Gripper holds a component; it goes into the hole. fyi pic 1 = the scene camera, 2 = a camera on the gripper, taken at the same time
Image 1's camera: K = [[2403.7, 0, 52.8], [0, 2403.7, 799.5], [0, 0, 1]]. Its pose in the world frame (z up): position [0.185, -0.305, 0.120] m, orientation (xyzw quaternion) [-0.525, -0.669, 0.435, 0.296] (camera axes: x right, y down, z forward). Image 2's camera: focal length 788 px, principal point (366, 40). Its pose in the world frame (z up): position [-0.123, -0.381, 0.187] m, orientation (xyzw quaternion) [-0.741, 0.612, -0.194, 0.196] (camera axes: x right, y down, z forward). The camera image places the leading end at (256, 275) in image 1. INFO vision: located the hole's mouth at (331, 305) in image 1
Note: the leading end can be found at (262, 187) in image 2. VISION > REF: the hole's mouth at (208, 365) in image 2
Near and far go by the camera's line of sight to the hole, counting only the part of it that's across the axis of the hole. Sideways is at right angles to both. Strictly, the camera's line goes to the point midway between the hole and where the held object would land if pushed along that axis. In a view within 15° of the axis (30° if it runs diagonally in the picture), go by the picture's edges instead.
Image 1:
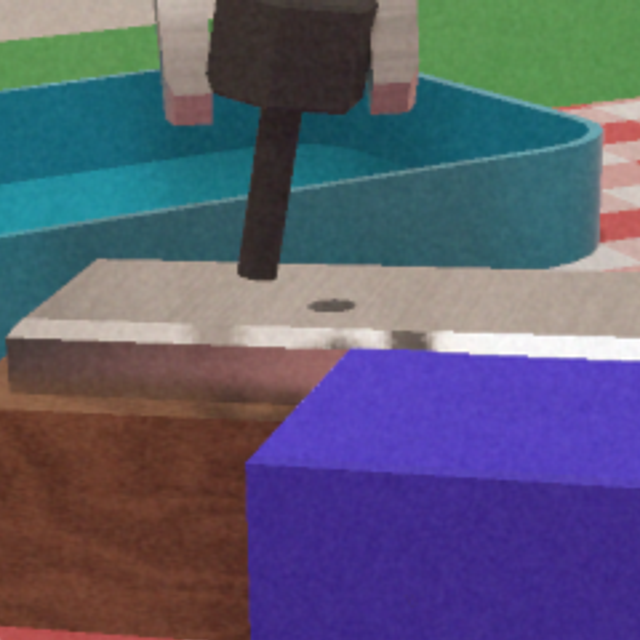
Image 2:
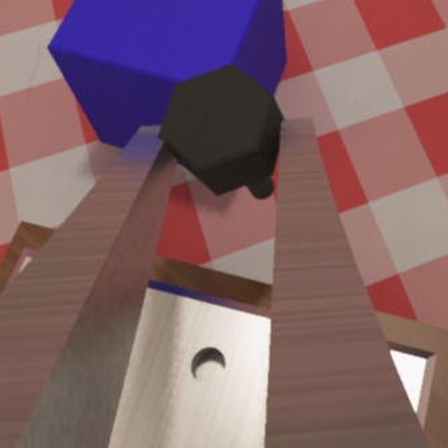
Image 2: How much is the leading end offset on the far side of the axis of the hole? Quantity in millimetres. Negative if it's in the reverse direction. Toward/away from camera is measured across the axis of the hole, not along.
+22.7

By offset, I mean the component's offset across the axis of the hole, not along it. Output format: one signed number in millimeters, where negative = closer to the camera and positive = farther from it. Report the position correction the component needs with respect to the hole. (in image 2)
-22.7

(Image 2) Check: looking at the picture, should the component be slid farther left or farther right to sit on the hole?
Farther left

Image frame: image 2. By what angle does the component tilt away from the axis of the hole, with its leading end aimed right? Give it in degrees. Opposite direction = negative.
+9
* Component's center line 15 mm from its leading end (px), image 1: (277, 139)
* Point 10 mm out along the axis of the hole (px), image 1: (330, 224)
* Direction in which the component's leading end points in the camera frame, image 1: [-0.11, 0.88, 0.45]
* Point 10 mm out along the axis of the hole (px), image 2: (200, 354)
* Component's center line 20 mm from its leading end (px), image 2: (233, 142)
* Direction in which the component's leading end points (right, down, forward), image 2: [0.12, 0.52, 0.85]
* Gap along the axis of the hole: 11.3 mm
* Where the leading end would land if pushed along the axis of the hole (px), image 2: (266, 209)
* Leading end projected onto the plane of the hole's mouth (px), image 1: (259, 375)

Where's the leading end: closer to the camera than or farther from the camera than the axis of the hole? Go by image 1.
Closer

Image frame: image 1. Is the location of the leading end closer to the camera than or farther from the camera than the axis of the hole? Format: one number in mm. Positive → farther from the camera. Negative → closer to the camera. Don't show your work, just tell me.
-28.1
